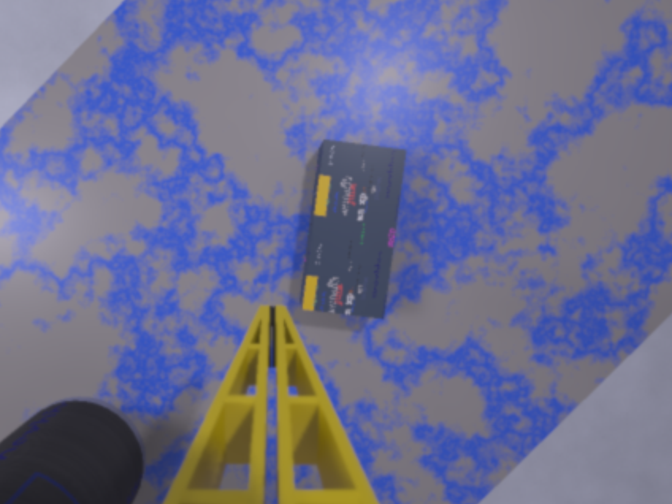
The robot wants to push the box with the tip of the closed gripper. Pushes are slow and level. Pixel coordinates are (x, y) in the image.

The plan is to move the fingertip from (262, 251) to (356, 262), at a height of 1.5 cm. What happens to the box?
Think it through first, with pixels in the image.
In the image, it goes mostly right.
The center of mass is at (350, 229).
The push's line passes below the center of mass.
Pushing right, below the center of mass, turns it counterclockwise.
Answer: It slides, and turns counterclockwise by about 30° (seen from above).
